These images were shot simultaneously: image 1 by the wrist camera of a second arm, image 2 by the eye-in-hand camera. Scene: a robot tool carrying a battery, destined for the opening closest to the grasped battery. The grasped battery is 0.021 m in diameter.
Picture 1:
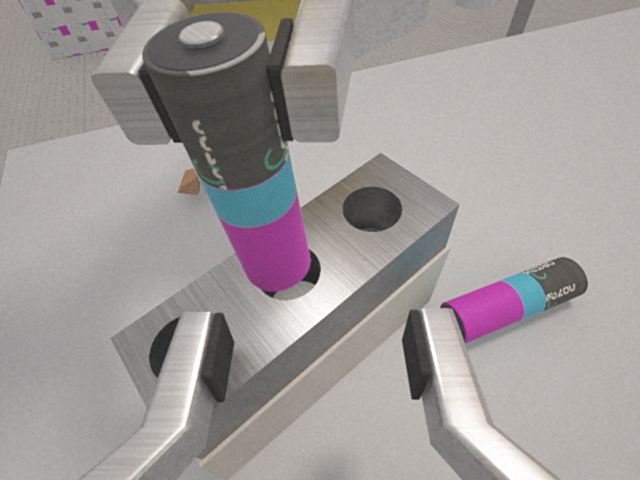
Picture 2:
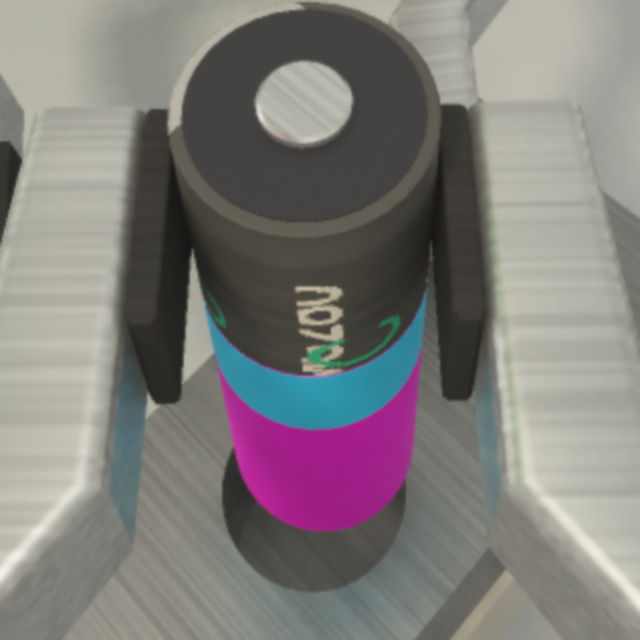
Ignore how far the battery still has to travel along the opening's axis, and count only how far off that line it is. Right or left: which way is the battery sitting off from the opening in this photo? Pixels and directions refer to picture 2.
right

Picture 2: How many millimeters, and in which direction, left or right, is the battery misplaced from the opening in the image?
1.8 mm, right

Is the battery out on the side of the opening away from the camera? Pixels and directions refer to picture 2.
Yes

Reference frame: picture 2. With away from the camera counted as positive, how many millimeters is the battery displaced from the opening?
2.8 mm
